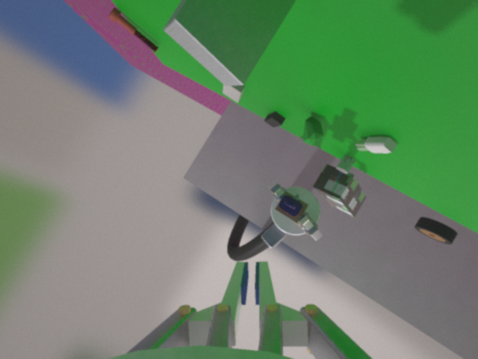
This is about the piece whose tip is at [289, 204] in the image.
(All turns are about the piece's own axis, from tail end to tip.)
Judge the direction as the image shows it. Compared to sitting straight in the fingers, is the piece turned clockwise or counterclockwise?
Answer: counterclockwise

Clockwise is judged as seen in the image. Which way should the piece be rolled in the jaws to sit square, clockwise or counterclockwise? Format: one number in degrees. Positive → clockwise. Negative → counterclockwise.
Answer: +18

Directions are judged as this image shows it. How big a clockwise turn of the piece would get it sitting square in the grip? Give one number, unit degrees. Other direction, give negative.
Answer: +18

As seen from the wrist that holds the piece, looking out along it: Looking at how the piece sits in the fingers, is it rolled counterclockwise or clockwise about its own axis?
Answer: clockwise
